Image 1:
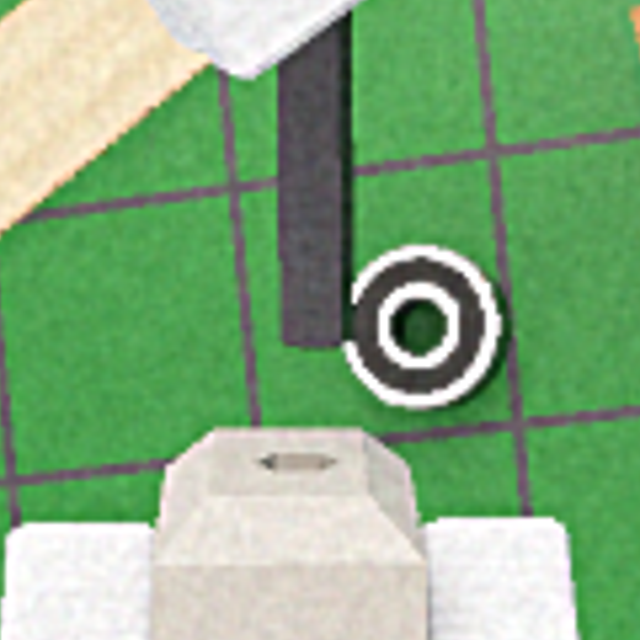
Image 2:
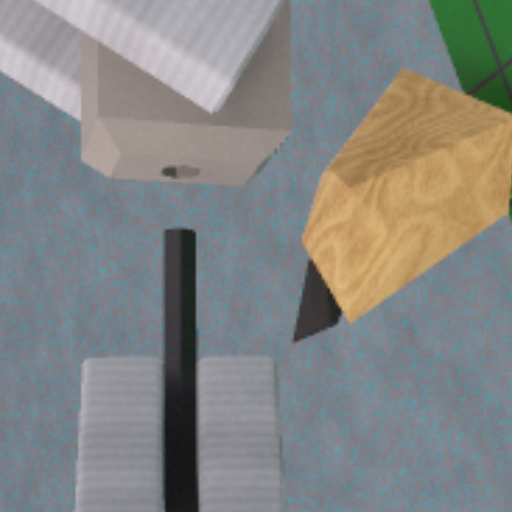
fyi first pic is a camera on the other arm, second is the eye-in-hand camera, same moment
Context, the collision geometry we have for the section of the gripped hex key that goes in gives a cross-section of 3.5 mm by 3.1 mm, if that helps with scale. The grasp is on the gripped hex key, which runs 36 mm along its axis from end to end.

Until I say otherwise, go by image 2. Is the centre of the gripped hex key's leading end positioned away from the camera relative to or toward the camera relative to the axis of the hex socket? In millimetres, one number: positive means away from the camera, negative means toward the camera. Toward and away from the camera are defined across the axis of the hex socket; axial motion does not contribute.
1.0
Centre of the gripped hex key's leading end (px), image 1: (317, 343)
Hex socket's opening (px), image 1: (297, 462)
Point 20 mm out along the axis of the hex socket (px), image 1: (292, 31)
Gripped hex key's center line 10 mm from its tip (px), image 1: (315, 127)
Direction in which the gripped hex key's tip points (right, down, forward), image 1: [0.00, 0.96, 0.30]
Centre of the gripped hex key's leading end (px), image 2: (179, 231)
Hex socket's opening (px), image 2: (180, 172)
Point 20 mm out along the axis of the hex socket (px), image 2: (182, 376)
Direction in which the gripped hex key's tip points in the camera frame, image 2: [-0.01, -0.99, 0.16]
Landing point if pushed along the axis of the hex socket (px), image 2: (178, 175)
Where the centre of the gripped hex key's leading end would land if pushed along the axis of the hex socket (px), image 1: (318, 462)
